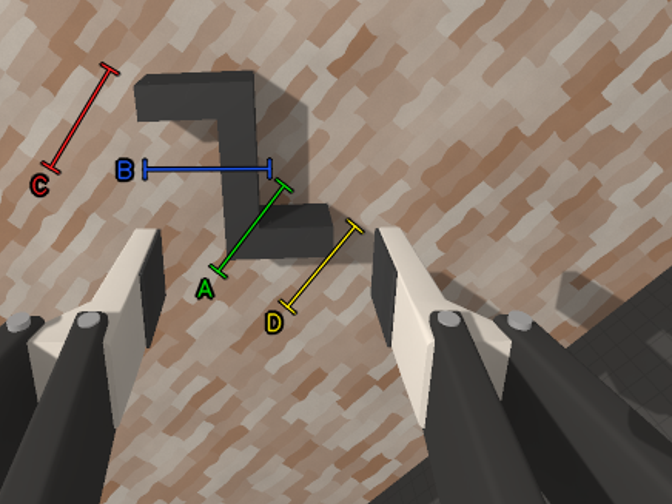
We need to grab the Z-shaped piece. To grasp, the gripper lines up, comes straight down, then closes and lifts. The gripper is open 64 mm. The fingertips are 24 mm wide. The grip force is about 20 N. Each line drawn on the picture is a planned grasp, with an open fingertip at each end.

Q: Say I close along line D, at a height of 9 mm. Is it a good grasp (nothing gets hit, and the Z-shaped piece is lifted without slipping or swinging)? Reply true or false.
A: false
